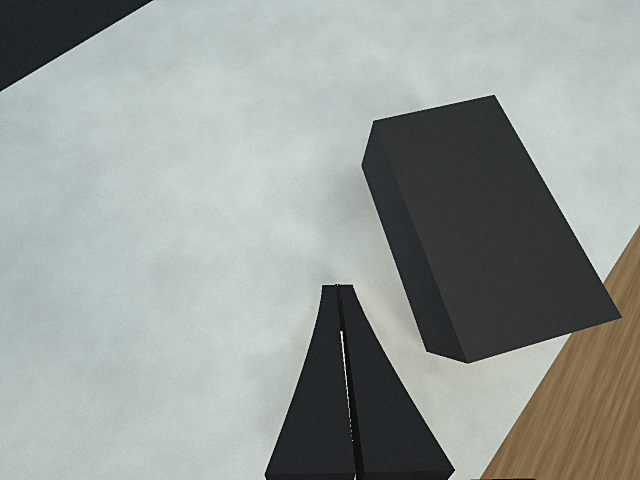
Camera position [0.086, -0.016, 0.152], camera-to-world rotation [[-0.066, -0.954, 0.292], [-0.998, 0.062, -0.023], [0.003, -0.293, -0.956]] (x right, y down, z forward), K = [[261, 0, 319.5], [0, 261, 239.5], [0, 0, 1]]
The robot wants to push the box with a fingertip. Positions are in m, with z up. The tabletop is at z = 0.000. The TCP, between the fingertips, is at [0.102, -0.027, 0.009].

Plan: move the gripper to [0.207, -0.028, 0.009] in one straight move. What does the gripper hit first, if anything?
Nothing
